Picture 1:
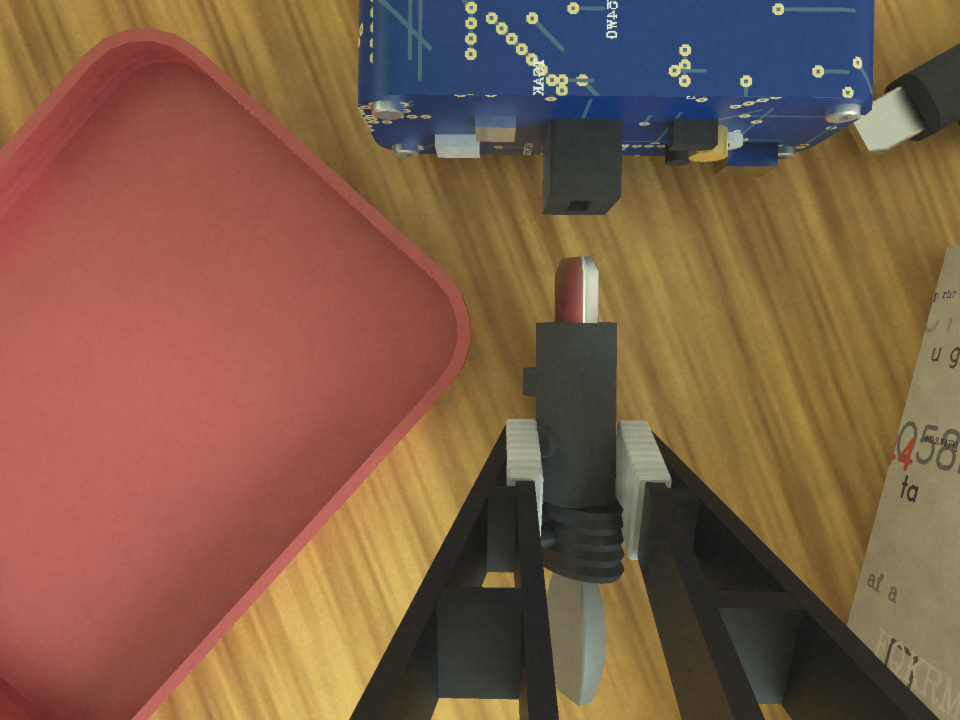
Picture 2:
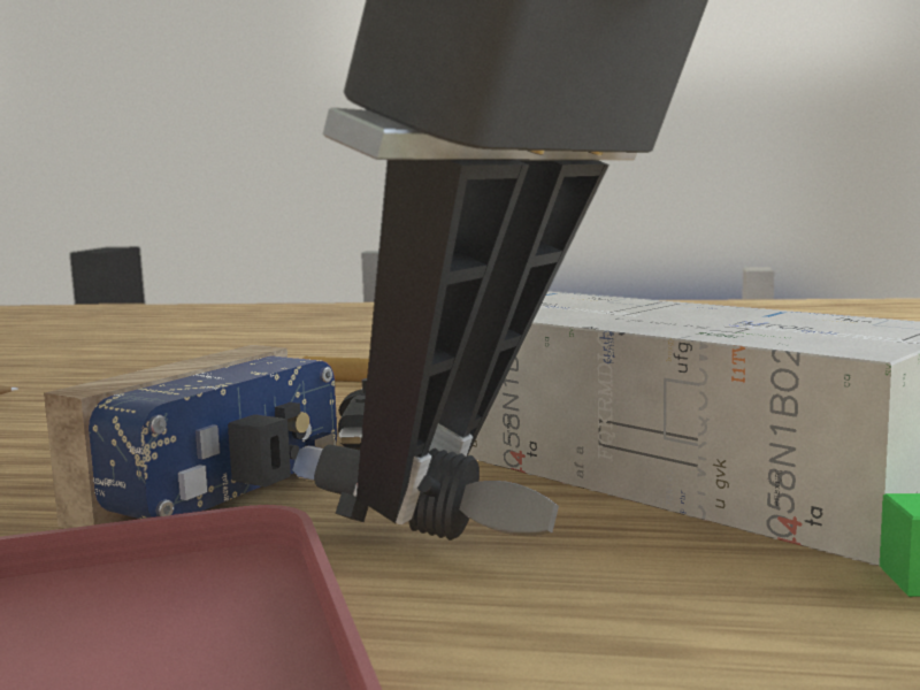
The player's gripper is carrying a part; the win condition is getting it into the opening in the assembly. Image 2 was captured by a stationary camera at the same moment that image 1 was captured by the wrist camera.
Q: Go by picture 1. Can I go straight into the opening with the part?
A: Not yet. Tilt the part's tail end 3° towards the camera, pivoting on its tip. Twist it 30° counterclockwise, as seen from its tail end. Shift the part 1.3 mm towards the camera. Then guide it straight in.

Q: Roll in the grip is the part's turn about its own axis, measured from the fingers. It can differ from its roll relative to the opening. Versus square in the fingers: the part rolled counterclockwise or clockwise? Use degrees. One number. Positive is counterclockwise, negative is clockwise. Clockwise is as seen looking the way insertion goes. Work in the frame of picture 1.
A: -31

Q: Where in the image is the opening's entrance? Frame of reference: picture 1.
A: [579, 205]

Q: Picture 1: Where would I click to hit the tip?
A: [576, 257]

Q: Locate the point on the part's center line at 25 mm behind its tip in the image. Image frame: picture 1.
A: [575, 387]

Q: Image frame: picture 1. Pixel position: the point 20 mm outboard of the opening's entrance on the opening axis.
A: [577, 311]

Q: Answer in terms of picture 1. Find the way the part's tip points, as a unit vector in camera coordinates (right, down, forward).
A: [0.00, -1.00, -0.07]

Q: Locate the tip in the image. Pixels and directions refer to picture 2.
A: [298, 460]

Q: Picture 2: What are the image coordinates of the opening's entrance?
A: [275, 452]

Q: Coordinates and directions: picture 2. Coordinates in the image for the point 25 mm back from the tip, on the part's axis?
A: [363, 475]

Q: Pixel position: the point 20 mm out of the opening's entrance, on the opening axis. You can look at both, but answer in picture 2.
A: [324, 460]

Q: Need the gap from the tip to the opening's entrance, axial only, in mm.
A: 9.6

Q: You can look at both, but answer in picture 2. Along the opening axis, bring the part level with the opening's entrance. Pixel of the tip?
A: [275, 456]

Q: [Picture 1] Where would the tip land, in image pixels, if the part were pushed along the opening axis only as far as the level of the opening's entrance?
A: [577, 207]
